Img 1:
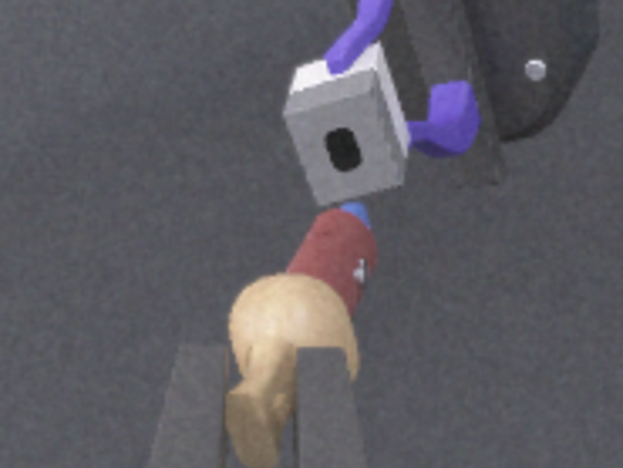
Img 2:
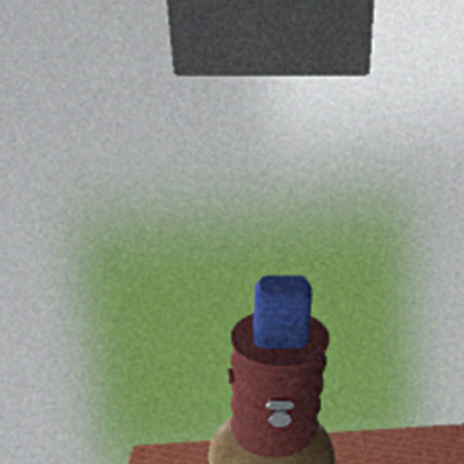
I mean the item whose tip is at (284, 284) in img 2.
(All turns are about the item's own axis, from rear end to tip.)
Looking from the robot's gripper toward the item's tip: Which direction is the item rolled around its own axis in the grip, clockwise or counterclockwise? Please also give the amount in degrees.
17 degrees counterclockwise

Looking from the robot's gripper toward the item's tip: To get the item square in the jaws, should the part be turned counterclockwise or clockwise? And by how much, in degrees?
17 degrees clockwise
